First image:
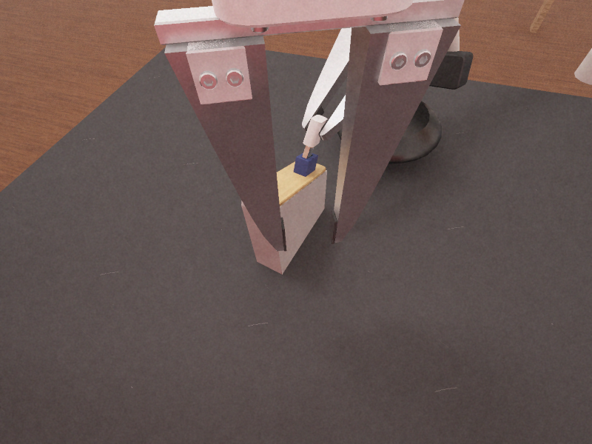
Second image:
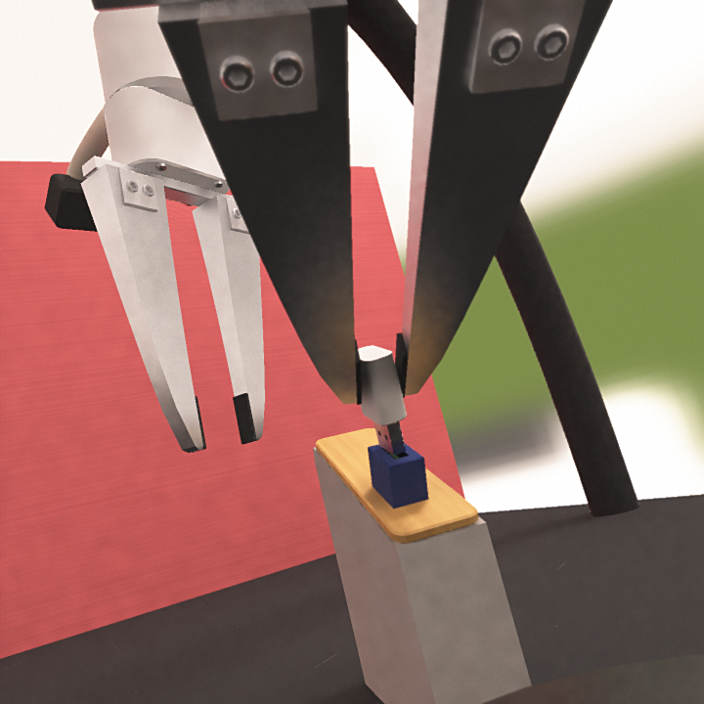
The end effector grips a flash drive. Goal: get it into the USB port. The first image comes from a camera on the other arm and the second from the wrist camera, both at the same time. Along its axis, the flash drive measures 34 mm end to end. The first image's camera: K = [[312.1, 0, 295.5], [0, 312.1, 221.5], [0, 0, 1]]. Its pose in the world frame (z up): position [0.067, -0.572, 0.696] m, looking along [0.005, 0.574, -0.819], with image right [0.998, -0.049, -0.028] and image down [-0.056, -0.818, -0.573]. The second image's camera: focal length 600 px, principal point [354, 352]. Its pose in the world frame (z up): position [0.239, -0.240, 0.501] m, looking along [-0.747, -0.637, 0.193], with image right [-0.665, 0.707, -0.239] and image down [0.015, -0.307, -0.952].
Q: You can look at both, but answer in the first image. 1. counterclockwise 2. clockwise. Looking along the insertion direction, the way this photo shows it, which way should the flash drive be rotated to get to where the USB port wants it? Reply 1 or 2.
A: 2
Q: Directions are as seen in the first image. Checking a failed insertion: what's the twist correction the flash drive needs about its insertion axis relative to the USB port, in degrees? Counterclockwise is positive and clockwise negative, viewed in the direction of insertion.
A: -4.2°
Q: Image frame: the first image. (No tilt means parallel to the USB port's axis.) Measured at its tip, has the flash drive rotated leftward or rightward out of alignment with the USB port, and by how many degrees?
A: Leftward, 6.7°
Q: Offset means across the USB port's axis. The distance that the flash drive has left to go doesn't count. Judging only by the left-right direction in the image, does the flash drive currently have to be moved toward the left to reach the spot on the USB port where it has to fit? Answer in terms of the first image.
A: No
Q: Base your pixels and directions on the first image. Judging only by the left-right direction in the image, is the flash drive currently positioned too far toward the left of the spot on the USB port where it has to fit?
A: Yes
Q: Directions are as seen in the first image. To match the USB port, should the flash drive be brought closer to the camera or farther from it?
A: Farther
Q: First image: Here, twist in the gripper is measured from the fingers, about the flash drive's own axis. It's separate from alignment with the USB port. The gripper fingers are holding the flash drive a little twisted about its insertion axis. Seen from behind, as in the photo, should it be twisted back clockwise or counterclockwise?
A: Clockwise
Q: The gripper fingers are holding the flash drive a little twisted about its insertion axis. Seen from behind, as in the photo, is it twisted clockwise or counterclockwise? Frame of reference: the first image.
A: Counterclockwise
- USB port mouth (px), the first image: [307, 155]
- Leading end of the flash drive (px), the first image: [306, 155]
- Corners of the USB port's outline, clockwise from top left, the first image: [301, 156], [308, 153], [313, 154], [307, 158]
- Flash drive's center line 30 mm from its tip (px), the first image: [317, 123]
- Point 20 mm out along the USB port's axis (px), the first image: [312, 133]
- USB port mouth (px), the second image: [394, 451]
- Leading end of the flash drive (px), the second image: [392, 448]
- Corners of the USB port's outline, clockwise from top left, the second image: [380, 447], [394, 443], [409, 455], [394, 459]
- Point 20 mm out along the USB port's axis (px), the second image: [388, 393]
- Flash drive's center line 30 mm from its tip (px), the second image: [372, 364]
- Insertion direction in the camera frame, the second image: [0.12, 0.97, 0.20]
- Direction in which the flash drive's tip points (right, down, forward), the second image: [0.23, 0.94, 0.24]
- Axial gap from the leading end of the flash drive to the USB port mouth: 0.4 mm
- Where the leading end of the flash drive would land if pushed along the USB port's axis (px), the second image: [392, 449]
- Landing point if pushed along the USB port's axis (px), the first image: [306, 156]
